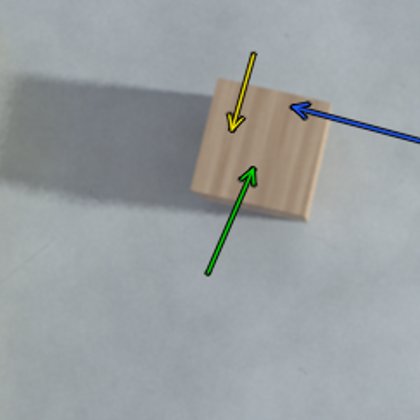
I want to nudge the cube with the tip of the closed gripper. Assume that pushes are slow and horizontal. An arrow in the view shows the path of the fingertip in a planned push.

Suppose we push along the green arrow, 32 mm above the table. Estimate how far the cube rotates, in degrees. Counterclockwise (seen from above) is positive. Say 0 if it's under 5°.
0
